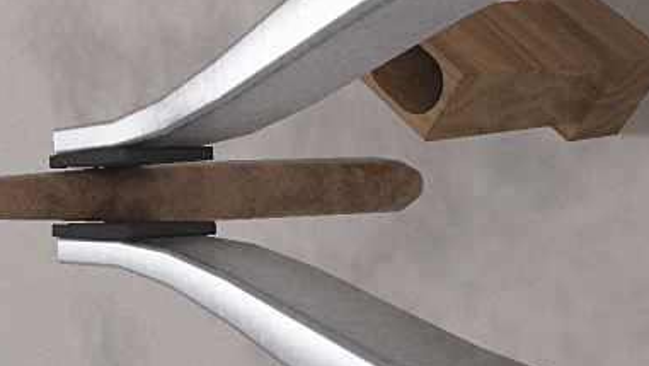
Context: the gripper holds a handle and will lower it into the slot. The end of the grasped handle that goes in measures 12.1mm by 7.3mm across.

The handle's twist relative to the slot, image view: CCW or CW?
CCW

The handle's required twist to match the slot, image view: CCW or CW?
CW

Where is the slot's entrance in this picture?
[405, 72]

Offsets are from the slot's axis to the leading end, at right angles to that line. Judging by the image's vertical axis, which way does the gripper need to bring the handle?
Up

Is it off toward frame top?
No

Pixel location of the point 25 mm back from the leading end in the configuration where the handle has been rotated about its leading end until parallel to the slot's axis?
[282, 202]

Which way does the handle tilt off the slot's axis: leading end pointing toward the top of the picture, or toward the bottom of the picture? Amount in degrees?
down, 5°

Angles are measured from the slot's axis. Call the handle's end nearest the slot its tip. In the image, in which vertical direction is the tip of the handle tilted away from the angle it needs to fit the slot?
Down

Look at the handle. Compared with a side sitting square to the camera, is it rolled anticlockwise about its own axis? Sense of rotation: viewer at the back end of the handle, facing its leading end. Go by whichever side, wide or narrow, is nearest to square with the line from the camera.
no

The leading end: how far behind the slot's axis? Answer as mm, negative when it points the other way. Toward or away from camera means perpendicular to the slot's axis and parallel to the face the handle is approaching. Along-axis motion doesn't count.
0.0

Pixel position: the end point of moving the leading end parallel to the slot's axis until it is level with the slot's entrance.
[417, 181]

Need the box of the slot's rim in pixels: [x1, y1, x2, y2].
[369, 30, 443, 114]

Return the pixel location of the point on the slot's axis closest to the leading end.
[393, 72]

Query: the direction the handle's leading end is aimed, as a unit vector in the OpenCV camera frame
[0.89, -0.03, 0.45]

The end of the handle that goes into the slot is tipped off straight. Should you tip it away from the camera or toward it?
away

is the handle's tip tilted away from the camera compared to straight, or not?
no

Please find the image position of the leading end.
[406, 183]

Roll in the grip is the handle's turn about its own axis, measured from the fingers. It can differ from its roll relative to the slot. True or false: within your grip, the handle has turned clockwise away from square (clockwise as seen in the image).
True

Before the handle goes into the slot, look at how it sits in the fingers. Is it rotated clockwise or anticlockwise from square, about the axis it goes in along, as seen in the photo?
It's rotated clockwise from square.

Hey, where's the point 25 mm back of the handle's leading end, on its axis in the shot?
[256, 188]
